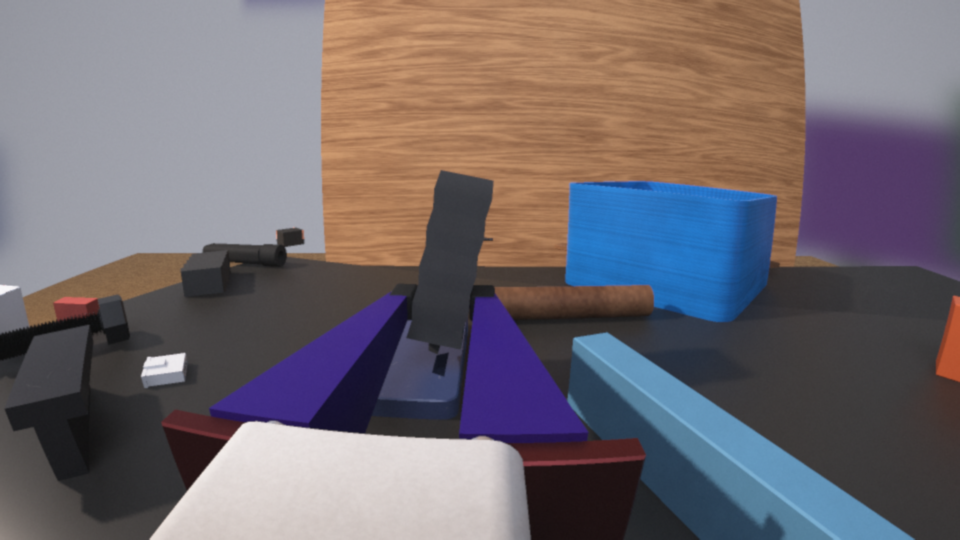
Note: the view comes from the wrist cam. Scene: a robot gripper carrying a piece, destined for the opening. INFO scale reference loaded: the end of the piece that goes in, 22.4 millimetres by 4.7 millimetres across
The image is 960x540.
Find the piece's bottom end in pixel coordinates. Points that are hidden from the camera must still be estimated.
(435, 346)
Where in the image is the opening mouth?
(440, 363)
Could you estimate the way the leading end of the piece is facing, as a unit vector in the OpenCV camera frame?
[-0.20, 0.97, 0.12]
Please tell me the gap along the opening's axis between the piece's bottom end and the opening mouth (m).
0.008
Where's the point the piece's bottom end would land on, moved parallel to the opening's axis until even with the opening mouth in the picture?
(435, 363)
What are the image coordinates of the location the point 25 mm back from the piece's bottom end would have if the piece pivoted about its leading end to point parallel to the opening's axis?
(433, 289)
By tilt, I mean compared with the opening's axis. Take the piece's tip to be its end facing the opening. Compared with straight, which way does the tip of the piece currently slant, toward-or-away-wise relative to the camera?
Toward the camera
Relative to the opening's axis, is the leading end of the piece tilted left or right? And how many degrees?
11.8 degrees left
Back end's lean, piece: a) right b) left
a
